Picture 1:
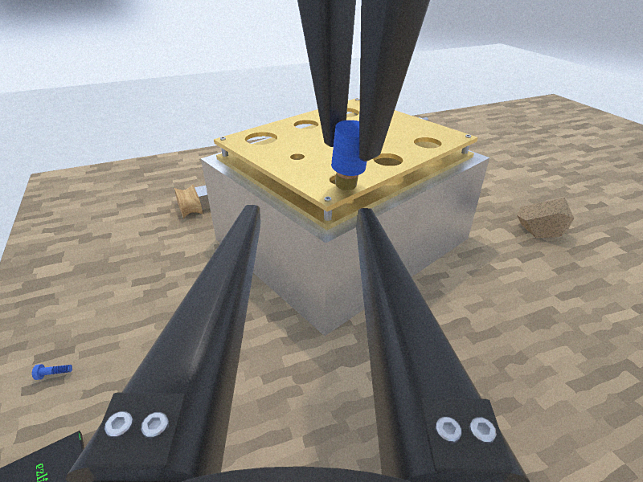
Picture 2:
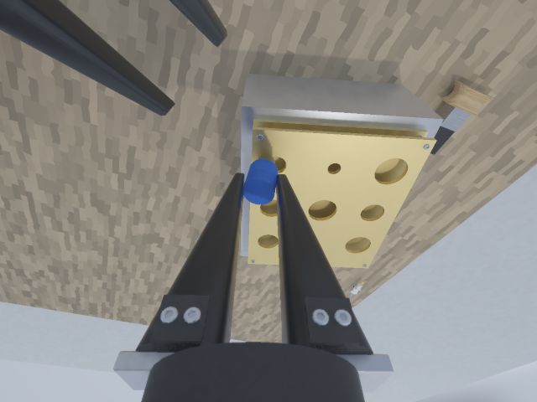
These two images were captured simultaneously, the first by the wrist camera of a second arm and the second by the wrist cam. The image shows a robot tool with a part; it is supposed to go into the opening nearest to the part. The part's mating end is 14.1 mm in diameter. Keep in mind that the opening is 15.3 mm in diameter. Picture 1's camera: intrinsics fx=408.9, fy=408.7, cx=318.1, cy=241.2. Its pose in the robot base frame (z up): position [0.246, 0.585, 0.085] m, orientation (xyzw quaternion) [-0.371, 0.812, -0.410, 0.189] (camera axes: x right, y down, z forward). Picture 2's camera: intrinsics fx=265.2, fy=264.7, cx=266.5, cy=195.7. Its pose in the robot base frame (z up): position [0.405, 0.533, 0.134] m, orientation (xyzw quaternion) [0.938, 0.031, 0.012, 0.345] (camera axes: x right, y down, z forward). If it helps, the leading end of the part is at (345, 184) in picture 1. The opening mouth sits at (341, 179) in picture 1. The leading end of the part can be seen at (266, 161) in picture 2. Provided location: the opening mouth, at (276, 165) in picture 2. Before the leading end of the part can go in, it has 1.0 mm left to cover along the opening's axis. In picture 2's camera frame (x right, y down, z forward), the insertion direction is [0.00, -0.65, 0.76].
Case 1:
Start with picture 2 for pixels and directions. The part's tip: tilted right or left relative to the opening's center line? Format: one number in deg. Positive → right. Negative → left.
+7
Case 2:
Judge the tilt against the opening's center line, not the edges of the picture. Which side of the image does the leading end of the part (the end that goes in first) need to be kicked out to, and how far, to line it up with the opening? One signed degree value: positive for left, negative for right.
7°
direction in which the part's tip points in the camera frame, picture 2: [0.12, -0.63, 0.76]
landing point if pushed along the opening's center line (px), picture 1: (345, 185)
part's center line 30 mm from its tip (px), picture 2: (260, 184)
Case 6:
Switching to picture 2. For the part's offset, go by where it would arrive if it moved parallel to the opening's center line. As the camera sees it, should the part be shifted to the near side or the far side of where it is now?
the far side
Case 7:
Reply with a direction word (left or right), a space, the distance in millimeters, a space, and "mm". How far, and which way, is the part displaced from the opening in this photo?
left 8.0 mm
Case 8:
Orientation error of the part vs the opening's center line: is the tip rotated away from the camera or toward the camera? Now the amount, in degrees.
away, 1°
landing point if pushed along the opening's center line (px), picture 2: (266, 160)
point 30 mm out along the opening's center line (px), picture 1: (342, 135)
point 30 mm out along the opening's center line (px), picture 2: (277, 189)
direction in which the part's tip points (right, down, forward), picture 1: [-0.08, 0.74, 0.67]
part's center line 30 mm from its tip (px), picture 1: (351, 142)
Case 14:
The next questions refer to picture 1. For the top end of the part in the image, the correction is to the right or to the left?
left
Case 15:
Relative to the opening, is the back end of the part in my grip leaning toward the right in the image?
Yes
